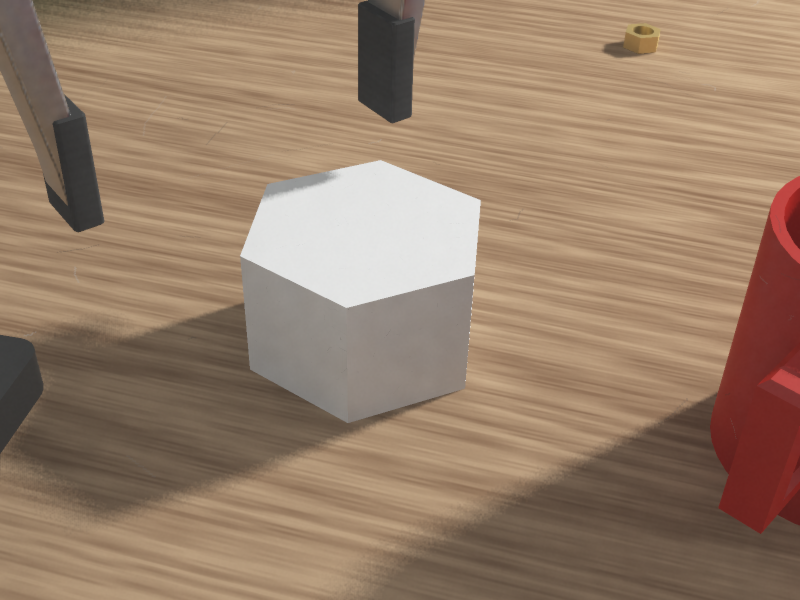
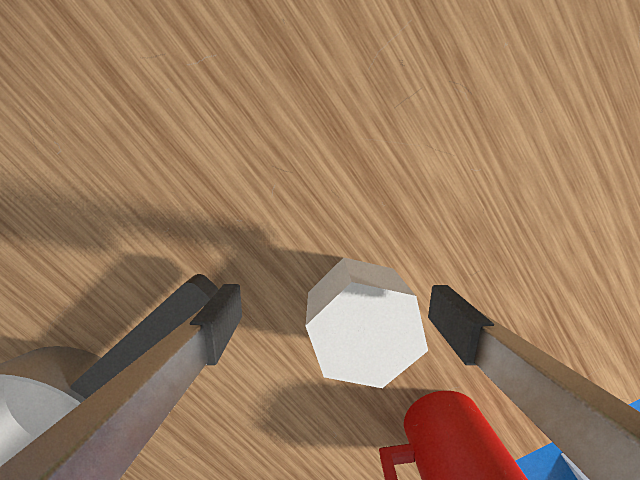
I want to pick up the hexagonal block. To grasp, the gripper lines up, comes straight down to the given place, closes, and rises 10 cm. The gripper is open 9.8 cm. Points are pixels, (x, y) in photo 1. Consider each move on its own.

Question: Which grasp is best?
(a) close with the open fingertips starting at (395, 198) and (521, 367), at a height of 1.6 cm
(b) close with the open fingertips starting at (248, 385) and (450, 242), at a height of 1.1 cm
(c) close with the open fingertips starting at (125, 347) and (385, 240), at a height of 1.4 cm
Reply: (b)

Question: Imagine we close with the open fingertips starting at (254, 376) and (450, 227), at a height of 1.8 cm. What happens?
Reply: It's held firmly, and lifts cleanly.

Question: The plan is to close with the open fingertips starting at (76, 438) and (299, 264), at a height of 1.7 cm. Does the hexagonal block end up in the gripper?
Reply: No.

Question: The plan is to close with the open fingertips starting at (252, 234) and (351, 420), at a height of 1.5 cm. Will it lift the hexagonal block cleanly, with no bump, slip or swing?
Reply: Yes.

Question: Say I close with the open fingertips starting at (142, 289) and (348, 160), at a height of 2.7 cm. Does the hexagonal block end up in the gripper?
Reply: No.

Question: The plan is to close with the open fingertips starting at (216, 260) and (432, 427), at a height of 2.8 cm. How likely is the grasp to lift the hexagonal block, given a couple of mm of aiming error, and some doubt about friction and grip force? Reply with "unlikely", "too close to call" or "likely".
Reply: unlikely

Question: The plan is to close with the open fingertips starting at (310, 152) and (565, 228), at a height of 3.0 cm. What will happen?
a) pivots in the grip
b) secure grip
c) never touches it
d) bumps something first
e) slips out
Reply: c
